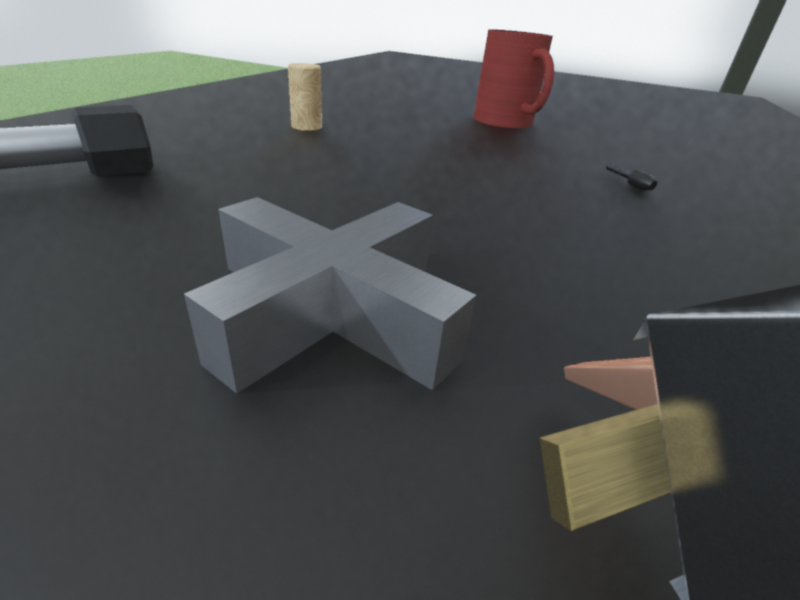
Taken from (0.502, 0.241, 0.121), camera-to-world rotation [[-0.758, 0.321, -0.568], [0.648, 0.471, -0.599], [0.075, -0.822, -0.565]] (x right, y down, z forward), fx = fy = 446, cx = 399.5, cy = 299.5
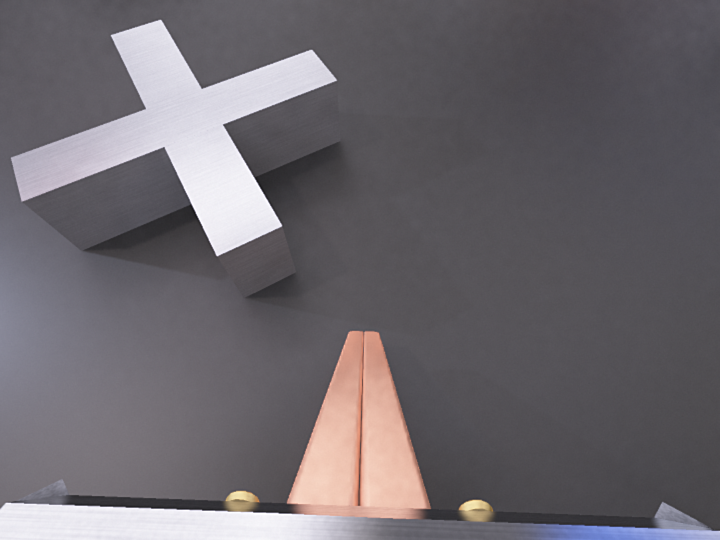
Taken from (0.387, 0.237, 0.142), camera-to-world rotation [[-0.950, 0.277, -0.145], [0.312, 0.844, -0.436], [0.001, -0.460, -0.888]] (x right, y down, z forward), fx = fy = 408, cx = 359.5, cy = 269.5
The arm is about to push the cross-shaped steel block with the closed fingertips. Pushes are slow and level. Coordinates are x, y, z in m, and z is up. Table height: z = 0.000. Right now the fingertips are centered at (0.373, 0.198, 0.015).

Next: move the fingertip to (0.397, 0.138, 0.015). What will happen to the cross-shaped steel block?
It slides along with almost no turn.

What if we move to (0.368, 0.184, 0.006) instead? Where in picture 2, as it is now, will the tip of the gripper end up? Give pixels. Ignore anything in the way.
(362, 306)

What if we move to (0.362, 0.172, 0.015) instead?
(368, 262)

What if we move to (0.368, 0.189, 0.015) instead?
(367, 309)

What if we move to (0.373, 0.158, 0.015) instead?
(329, 236)

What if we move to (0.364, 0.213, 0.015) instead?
(406, 374)

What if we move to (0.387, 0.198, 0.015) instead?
(321, 349)
